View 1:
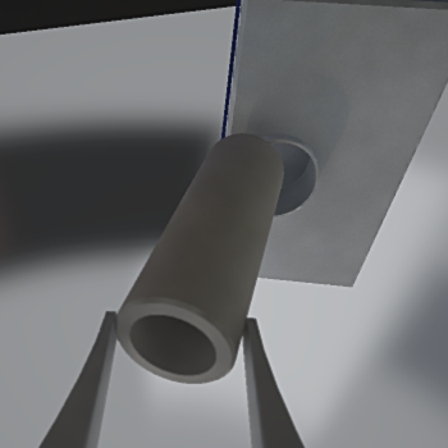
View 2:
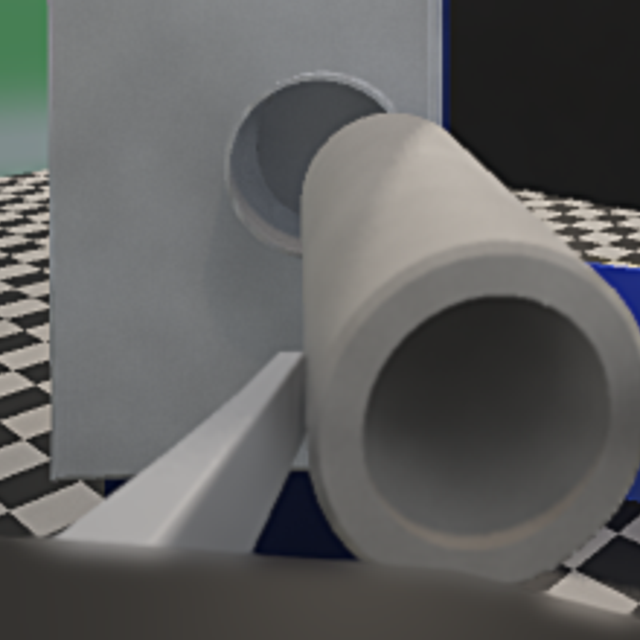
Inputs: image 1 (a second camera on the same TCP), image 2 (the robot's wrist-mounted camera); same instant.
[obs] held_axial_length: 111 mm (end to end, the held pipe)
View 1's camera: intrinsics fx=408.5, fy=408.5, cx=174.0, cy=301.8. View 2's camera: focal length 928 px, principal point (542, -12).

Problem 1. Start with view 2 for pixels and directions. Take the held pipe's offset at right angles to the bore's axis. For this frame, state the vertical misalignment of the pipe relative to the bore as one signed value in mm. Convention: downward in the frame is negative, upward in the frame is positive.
-6.1 mm

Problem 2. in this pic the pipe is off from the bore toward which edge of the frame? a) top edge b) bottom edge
b

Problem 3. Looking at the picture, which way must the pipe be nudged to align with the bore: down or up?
Up

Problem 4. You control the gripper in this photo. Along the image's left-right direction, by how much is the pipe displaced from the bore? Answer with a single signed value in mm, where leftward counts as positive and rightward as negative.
-16.8 mm

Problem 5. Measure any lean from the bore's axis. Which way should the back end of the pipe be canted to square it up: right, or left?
It should be canted left.
